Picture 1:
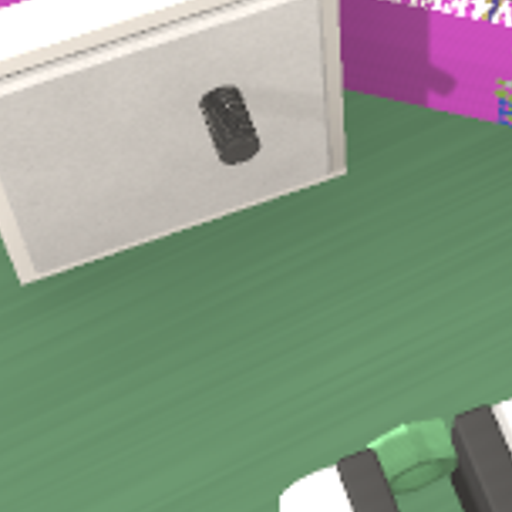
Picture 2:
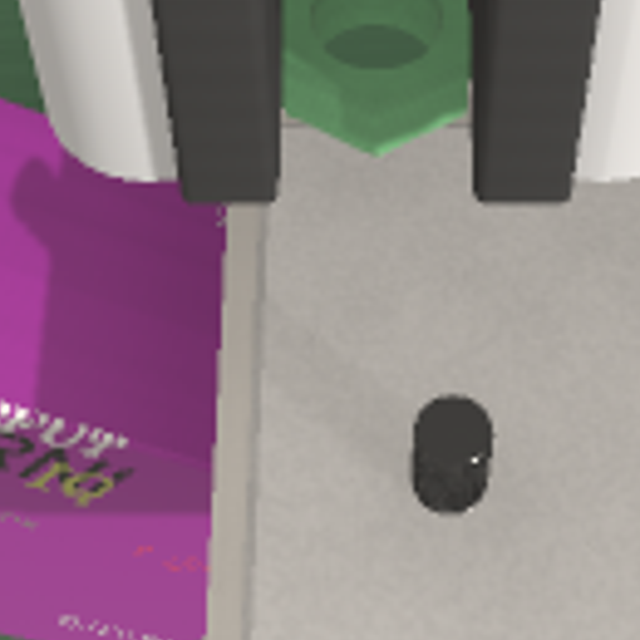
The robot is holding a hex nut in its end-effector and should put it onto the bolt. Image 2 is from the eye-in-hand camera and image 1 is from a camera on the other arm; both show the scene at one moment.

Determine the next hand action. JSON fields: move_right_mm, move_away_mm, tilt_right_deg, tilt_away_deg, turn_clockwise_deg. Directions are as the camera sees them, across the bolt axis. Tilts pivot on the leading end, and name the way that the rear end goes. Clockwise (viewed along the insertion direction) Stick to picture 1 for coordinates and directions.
{"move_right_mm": -5.9, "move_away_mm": -0.2, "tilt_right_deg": 0, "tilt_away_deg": 0, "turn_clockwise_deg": 0}
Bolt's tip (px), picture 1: [240, 153]
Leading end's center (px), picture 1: [403, 437]
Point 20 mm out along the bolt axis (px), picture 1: [291, 283]
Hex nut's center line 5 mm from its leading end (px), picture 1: [418, 475]
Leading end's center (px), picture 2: [375, 75]
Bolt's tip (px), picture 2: [453, 429]
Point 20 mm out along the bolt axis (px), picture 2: [465, 292]
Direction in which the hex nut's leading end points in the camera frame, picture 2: [-0.01, 0.56, 0.83]
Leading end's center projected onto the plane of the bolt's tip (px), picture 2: [373, 434]
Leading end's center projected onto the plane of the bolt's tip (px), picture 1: [282, 137]
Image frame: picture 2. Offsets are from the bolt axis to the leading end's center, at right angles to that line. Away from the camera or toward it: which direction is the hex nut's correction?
Away from the camera.
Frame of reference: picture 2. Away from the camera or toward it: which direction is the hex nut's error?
Toward the camera.
